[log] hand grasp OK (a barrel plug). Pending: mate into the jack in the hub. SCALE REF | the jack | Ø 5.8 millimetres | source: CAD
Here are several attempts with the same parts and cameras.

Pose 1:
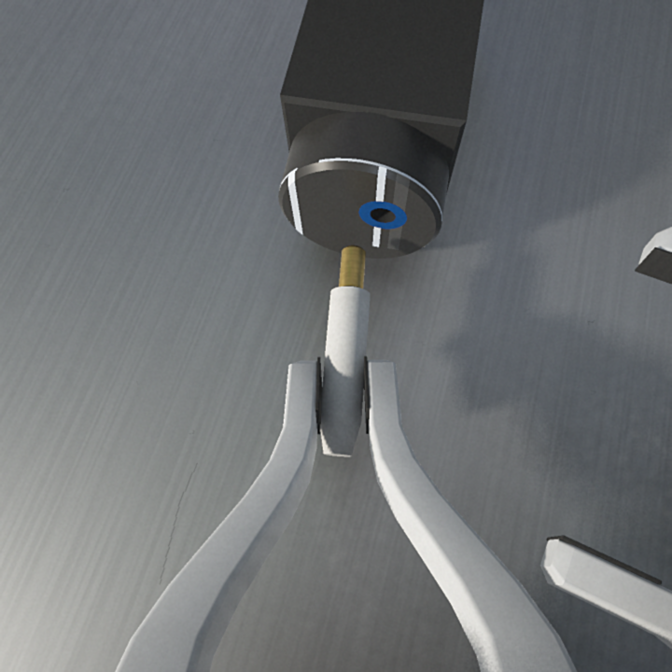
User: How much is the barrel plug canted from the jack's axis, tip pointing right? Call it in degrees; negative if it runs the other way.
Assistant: -6.6
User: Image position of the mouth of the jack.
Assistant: [382, 215]

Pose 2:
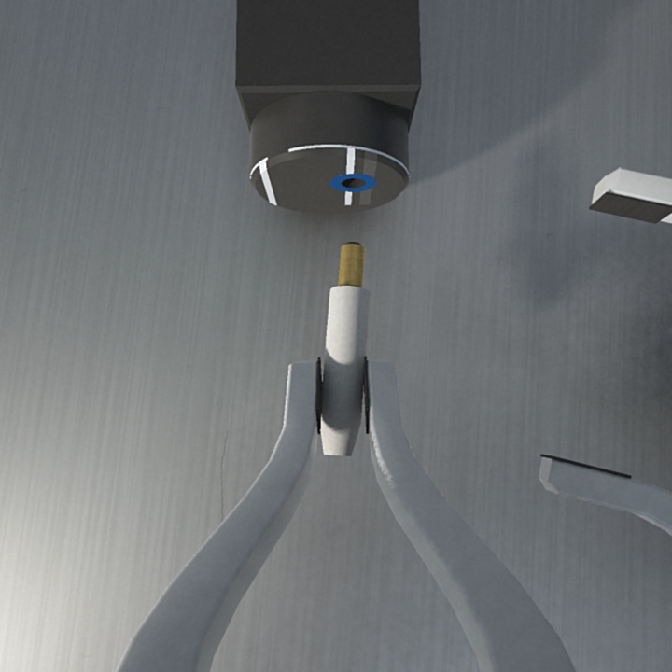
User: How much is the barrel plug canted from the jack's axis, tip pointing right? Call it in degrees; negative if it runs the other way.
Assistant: 4.9
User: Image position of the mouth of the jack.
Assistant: [353, 183]

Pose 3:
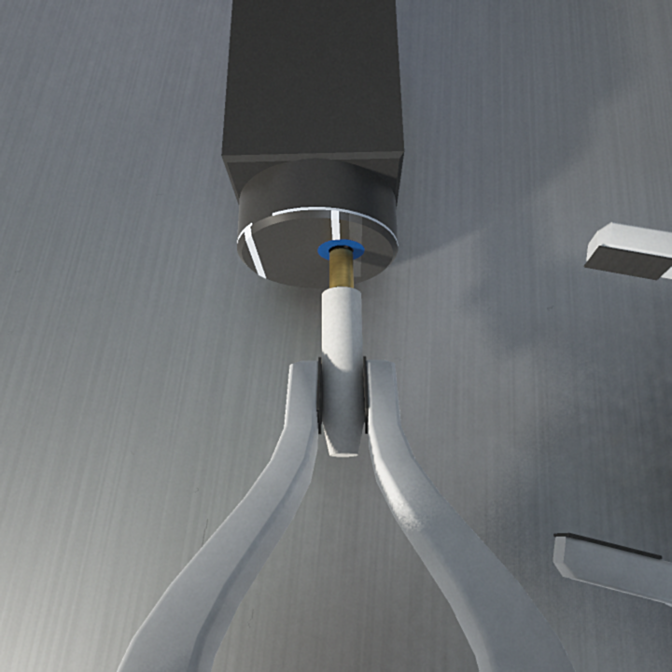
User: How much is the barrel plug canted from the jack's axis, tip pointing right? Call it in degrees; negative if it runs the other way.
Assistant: 0.0
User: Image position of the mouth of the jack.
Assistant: [341, 250]

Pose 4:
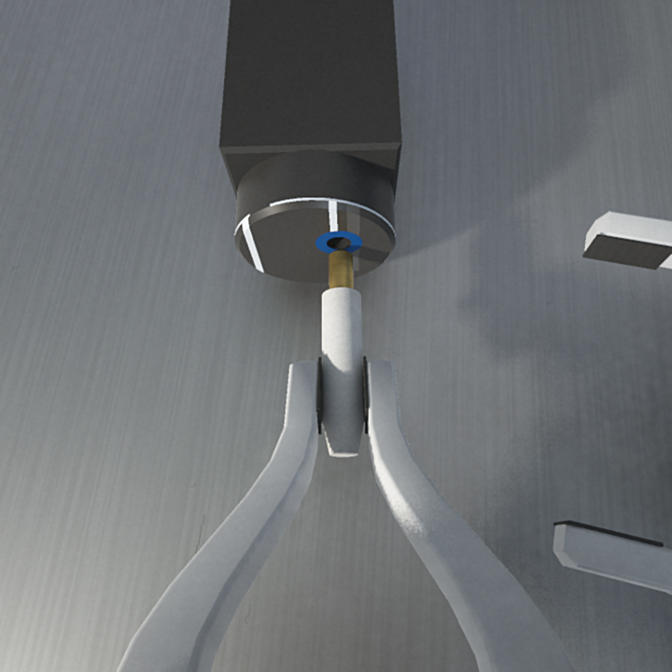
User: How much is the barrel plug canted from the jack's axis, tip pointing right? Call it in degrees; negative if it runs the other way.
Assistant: -0.1
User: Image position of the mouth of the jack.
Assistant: [338, 243]

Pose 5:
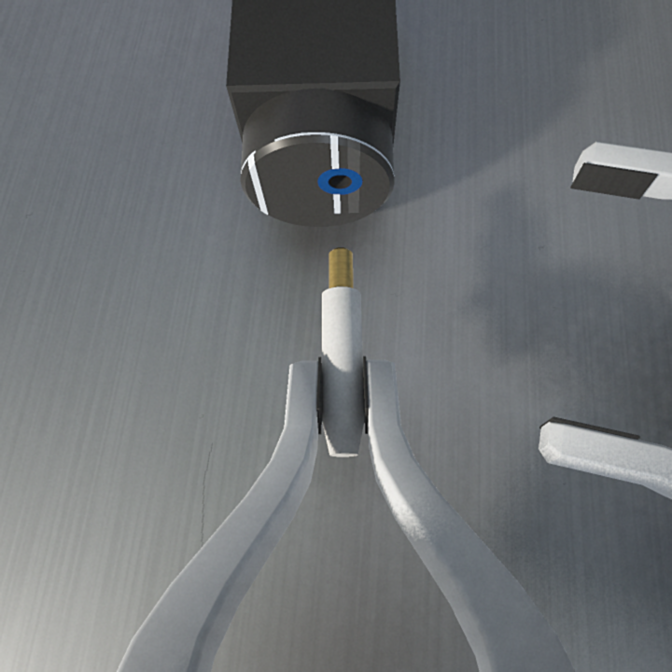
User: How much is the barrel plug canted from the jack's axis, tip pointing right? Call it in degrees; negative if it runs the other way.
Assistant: -0.2
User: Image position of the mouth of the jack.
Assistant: [340, 181]

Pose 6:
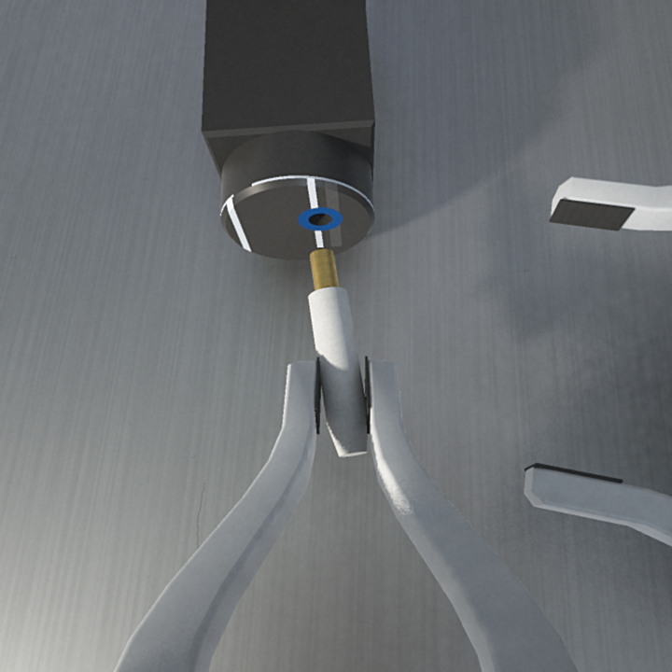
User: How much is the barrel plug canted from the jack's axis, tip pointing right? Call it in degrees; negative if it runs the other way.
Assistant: -5.9
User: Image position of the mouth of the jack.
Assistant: [320, 219]

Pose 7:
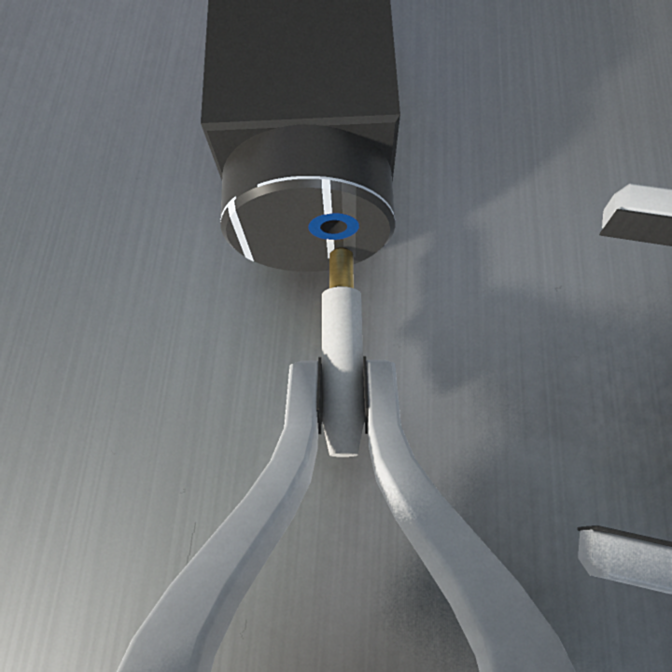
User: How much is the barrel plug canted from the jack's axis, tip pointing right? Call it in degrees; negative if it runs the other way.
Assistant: 1.3
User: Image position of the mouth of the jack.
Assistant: [333, 226]

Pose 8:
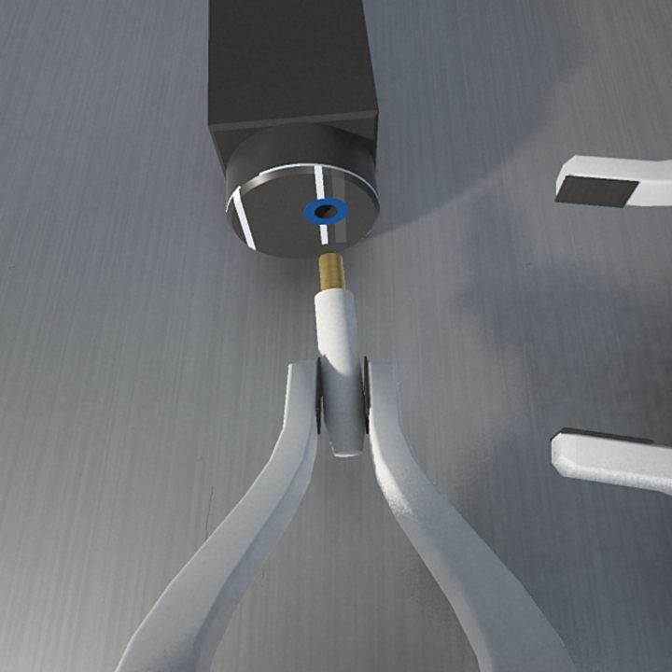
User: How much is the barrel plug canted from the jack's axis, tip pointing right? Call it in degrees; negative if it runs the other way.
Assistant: 0.0
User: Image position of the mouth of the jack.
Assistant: [326, 211]
